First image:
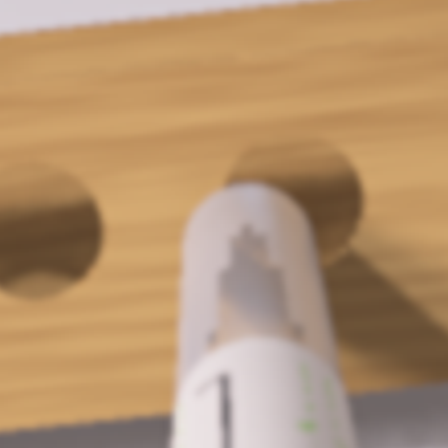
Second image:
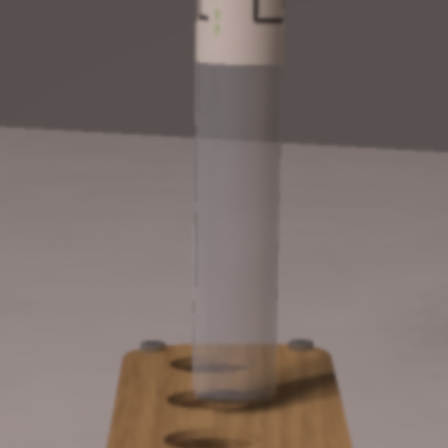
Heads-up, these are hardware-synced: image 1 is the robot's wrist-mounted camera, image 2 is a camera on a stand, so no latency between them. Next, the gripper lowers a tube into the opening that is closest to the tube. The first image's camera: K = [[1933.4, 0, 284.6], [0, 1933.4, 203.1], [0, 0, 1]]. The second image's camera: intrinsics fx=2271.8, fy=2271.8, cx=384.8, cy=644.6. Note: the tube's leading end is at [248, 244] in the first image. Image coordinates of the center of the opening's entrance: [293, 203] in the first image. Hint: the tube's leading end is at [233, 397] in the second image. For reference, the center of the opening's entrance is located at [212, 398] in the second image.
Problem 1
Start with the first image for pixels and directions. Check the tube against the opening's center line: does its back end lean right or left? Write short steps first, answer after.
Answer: Tip at [248, 244]
50 mm back along its center line: [260, 396]
If it were straight, that would be at [238, 378]
The difference has a component of 21.5 px right
At about 11.71 px/mm, that's 21.5 / 11.71 = 1.8 mm
Its back end leans asin(1.8 / 50) = 2° that way, so its tip points left
Answer: right
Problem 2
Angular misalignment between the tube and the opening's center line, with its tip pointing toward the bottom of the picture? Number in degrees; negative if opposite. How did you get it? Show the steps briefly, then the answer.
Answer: Tip at [248, 244]
50 mm back along its center line: [260, 396]
If it were straight, that would be at [238, 378]
The difference has a component of 17.9 px toward the bottom of the picture
At about 11.22 px/mm, that's 17.9 / 11.22 = 1.6 mm
Its back end leans asin(1.6 / 50) = 2° that way, so its tip points toward the top of the picture
Answer: -2
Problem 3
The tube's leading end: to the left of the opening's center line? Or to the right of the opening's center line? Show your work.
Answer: Tip at [248, 244], opening at [293, 203]
Gap along the axis ≈ 1.5 mm
Pushed straight in, it lands at [248, 241]
Its miss has a component of 45.0 px left
Scale that way ≈ 9.0 px/mm
Offset = 45.0 / 9.0 = 5.0 mm
Answer: left
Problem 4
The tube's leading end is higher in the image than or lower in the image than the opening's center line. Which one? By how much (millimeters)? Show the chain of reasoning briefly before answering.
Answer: Tip at [248, 244], opening at [293, 203]
Gap along the axis ≈ 1.5 mm
Pushed straight in, it lands at [248, 241]
Its miss has a component of 37.8 px toward the bottom of the picture
Scale that way ≈ 8.78 px/mm
Offset = 37.8 / 8.78 = 4.3 mm
Answer: 4.3 mm lower
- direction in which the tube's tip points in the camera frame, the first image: [-0.04, -0.24, 0.97]
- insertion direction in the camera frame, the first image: [0.00, -0.21, 0.98]
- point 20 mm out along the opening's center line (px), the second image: [209, 284]
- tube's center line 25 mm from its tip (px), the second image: [236, 251]
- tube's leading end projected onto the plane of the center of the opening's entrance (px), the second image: [233, 405]
